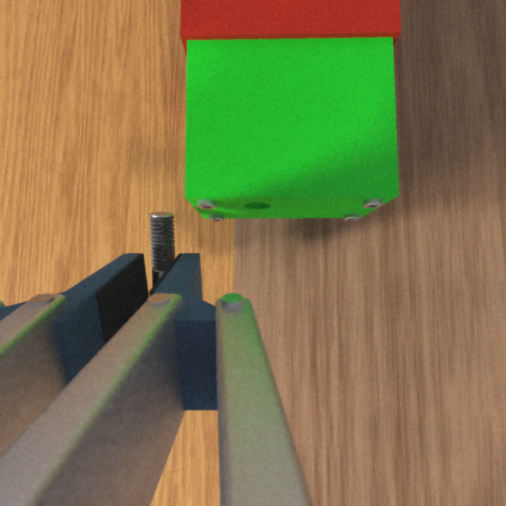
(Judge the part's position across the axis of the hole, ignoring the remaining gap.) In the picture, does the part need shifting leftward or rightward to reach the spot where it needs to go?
It needs shifting rightward.
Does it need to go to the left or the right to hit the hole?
right
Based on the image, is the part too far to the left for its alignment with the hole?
Yes
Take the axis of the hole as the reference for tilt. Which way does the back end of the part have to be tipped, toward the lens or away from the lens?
Toward the lens
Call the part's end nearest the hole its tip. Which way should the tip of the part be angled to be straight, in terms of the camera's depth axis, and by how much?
Away from the camera, 22°
